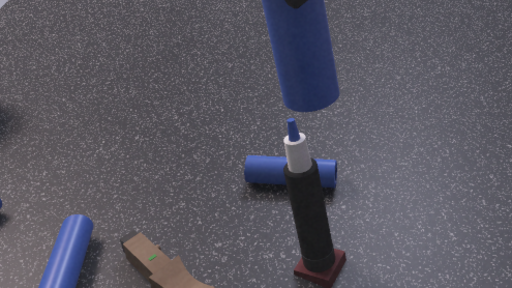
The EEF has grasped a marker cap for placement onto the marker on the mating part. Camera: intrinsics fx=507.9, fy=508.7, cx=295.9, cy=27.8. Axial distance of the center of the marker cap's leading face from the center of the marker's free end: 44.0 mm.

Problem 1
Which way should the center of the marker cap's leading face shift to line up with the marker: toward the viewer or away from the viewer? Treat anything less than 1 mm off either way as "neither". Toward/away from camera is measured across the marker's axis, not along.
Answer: Away

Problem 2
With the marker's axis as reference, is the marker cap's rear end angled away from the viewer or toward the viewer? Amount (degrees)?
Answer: Toward, 2°

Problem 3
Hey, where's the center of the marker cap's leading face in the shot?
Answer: (311, 97)

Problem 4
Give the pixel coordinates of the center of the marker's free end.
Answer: (290, 119)

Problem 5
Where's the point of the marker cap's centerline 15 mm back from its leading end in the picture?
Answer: (302, 48)

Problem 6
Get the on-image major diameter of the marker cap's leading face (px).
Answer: 57 px

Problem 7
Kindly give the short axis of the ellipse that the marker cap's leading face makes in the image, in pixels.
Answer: 28 px

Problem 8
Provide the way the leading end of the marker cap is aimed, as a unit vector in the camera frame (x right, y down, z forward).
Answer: [0.18, 0.91, 0.37]

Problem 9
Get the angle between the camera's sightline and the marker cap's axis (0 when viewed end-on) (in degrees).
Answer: 61°

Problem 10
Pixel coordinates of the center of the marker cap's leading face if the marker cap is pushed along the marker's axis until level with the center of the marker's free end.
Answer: (335, 224)

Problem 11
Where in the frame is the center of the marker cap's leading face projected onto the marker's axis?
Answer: (271, 25)

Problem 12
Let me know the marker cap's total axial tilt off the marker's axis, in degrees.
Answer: 2°
